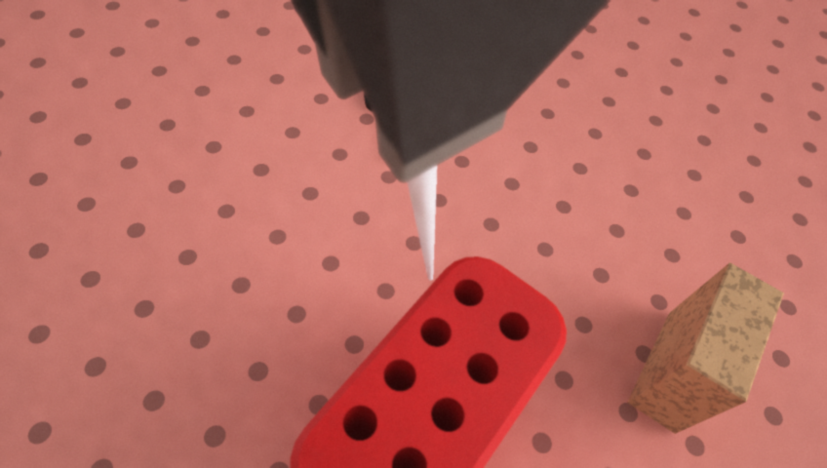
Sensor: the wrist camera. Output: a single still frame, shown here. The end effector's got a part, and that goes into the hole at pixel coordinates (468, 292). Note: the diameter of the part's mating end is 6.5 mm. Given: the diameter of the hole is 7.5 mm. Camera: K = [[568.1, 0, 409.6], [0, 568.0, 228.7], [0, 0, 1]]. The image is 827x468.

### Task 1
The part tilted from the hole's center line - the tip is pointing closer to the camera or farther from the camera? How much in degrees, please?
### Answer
farther, 4°

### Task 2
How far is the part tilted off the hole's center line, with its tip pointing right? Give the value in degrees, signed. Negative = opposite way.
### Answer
9

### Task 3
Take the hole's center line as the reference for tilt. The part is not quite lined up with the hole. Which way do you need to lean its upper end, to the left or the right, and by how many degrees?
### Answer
To the right, 9°
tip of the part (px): (430, 277)
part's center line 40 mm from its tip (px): (421, 182)
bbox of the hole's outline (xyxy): [454, 279, 483, 306]
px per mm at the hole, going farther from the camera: 3.6
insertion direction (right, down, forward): [-0.09, 0.52, 0.85]
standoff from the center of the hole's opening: 2.3 mm
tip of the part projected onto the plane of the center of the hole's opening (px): (429, 282)
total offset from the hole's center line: 10.1 mm
